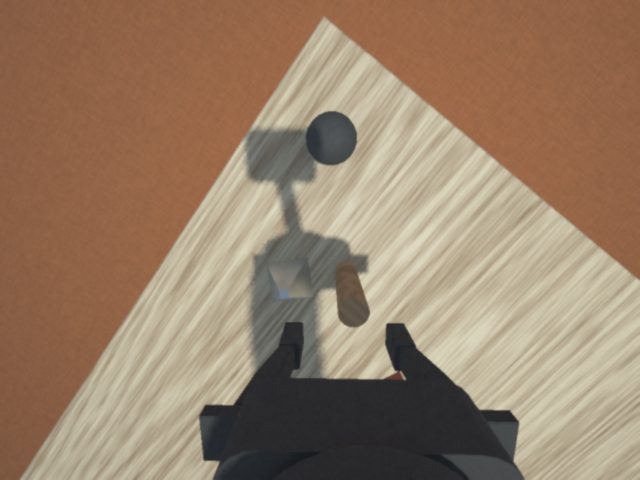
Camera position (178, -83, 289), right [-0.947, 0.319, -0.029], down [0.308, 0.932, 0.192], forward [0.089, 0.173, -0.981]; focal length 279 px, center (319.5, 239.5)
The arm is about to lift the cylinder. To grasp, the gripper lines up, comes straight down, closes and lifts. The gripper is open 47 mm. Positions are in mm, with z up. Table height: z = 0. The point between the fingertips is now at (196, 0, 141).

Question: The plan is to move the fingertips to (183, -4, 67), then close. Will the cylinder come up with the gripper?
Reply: No.

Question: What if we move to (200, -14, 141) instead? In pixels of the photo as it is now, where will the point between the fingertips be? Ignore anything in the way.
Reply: (329, 314)

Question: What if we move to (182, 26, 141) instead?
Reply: (379, 365)
